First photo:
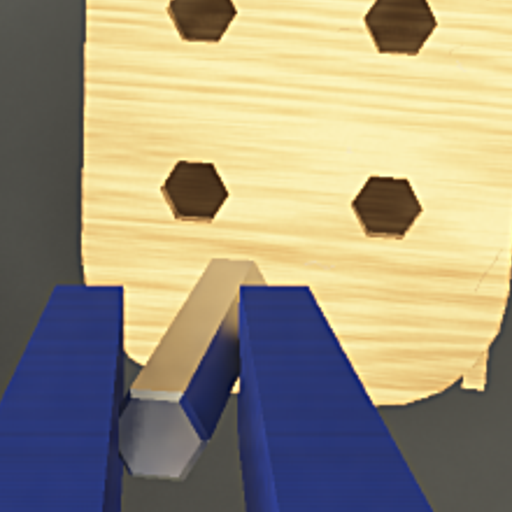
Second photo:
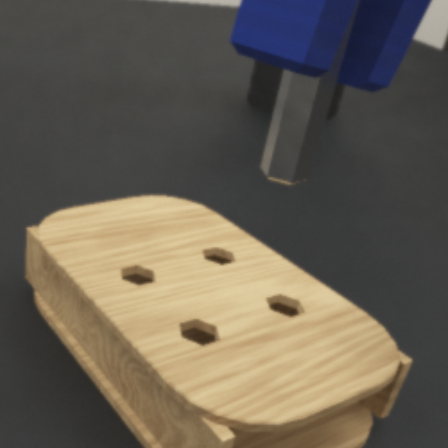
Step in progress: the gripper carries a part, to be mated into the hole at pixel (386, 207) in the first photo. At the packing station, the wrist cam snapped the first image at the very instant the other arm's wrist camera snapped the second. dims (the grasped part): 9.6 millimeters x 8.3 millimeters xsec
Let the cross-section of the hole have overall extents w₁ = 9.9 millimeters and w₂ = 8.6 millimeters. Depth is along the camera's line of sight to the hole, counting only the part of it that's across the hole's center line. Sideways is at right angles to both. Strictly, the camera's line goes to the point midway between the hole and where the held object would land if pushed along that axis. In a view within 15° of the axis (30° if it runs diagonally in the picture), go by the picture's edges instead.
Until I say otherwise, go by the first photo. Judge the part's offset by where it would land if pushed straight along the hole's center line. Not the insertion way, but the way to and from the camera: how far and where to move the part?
6 mm closer to the camera

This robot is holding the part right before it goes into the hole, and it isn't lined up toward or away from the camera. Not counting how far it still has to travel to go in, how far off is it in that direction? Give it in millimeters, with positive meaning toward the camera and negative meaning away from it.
-6 mm

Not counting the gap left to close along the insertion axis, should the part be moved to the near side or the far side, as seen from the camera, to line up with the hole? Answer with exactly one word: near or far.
near

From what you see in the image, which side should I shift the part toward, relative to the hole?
The right

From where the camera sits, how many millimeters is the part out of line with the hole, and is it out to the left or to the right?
14 mm, to the left
